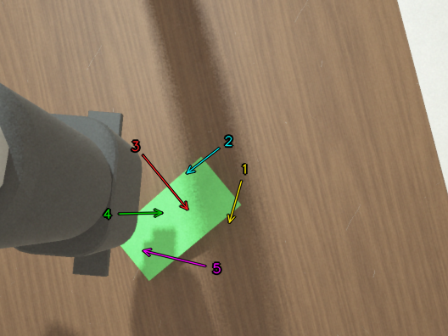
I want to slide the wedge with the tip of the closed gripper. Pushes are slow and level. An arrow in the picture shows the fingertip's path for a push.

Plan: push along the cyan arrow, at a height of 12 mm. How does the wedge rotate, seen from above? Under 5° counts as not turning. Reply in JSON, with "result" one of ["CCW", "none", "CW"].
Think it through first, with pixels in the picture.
The push goes from (219, 148) to (187, 172).
In the picture, it goes mostly left.
The center of mass is at (187, 210).
The push's line passes above the center of mass.
Pushing left, above the center of mass, turns it counterclockwise.
Answer: {"result": "CCW"}
